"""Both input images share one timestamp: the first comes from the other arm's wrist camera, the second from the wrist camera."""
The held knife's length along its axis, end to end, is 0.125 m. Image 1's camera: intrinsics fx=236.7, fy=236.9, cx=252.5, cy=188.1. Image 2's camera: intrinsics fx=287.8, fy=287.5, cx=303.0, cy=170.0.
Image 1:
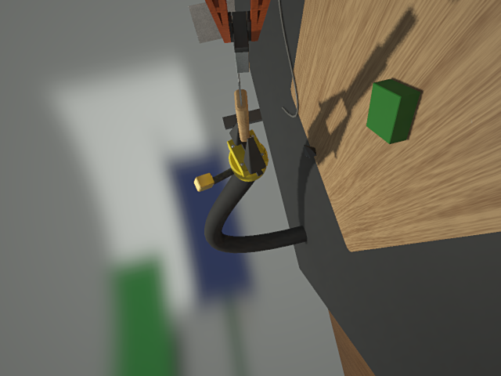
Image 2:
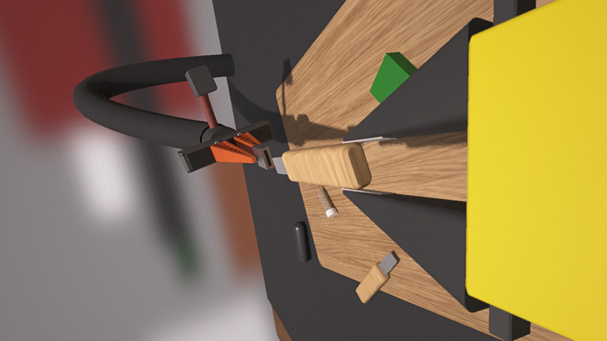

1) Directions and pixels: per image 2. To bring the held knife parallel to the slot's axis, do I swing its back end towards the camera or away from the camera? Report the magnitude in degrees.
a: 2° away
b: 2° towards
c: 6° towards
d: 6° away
d
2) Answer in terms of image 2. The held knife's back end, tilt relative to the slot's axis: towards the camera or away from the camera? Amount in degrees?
6° towards
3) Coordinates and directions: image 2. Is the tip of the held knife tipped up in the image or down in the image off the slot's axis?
down
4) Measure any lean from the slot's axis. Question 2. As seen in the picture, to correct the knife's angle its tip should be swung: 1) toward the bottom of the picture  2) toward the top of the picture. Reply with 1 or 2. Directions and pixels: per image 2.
2
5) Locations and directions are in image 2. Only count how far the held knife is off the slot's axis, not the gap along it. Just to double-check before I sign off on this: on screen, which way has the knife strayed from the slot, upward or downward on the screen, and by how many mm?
Downward, 4.1 mm
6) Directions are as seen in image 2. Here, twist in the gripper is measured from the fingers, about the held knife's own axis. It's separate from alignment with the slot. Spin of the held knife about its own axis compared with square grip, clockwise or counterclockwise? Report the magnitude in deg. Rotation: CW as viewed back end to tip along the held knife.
22° counterclockwise
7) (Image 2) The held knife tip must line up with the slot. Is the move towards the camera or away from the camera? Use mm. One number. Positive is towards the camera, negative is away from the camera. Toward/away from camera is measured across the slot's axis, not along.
-1.7
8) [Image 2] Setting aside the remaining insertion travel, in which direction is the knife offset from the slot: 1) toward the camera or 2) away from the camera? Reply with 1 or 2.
1
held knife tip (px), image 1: (238, 73)
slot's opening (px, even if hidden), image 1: (242, 56)
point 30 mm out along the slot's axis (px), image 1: (243, 77)
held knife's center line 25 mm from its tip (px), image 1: (240, 91)
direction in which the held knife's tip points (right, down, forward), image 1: [-0.01, -0.16, -0.99]
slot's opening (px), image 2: (267, 158)
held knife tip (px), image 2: (275, 165)
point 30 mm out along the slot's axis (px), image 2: (279, 162)
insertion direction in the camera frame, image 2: [-0.46, -0.16, 0.87]
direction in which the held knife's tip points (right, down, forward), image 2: [-0.42, -0.02, 0.91]
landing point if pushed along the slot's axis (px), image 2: (264, 161)
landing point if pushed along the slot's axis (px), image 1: (236, 54)
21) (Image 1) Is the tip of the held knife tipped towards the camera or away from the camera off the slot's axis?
away
